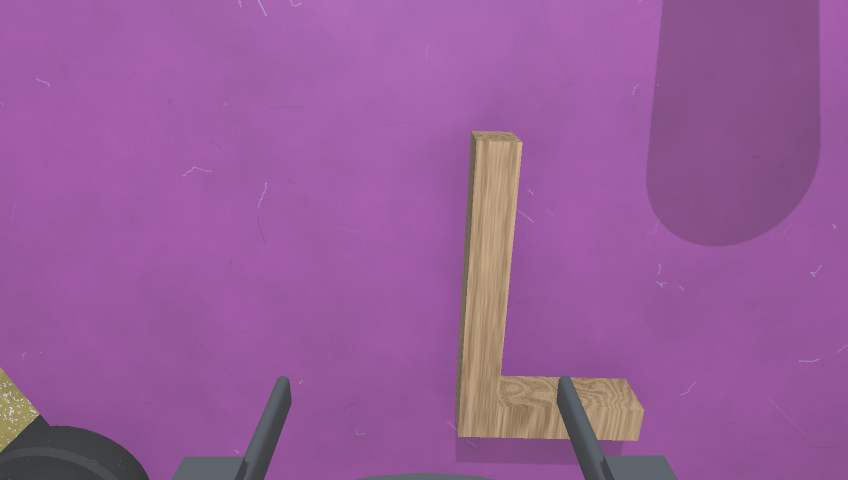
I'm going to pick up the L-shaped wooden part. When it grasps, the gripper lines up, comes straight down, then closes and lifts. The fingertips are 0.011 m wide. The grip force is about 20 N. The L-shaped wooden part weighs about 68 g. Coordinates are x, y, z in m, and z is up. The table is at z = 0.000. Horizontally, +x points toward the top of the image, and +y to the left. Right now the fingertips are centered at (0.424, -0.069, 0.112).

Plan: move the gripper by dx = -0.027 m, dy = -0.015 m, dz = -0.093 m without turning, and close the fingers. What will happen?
It's held firmly, and lifts cleanly.
